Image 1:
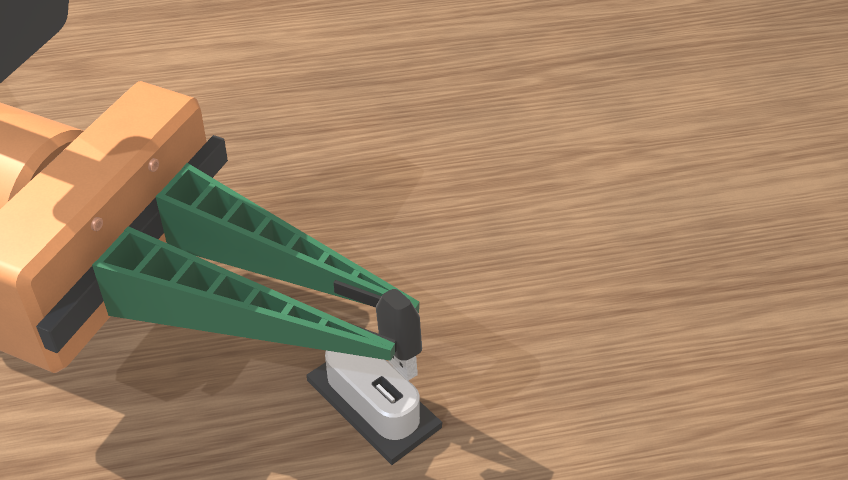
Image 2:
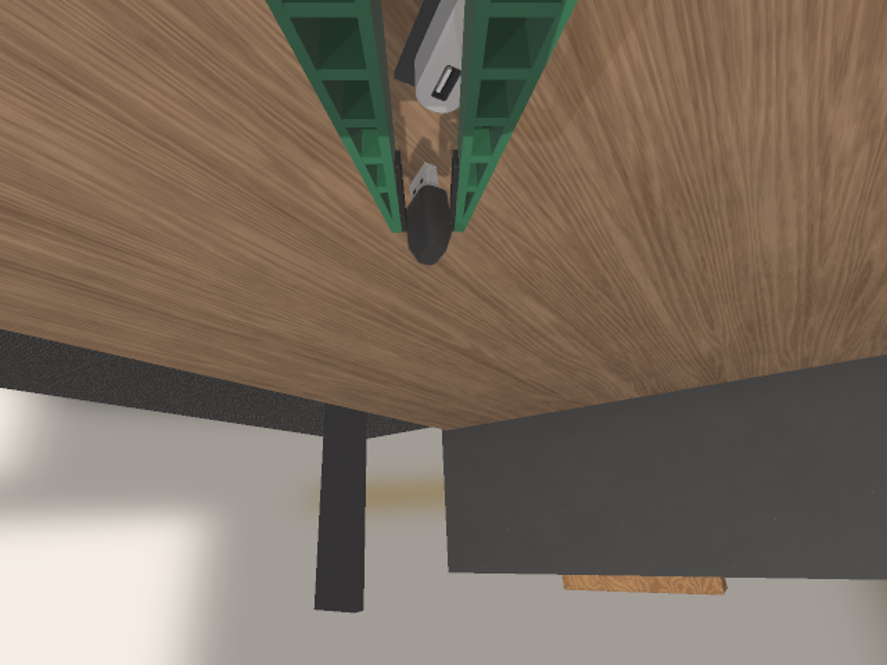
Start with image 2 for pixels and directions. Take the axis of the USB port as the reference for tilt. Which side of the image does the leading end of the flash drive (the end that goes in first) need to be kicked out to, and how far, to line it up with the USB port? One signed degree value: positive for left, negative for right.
-4°

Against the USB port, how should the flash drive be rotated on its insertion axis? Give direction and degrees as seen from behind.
Anticlockwise 4°

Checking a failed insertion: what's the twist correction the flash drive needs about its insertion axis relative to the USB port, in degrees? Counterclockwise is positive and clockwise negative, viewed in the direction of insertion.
4°

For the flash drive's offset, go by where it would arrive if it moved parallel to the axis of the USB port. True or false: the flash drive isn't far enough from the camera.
False

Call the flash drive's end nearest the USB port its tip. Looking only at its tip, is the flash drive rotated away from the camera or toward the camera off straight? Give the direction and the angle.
Away from the camera, 5°

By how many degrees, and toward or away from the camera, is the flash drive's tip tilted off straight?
5 degrees, away from the camera.

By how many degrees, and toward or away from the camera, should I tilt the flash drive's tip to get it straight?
5 degrees, toward the camera.

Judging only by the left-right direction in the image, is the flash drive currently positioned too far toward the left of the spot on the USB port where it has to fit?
Yes

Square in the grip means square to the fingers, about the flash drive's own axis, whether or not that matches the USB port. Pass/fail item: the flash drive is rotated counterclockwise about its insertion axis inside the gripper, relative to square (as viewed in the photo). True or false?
False
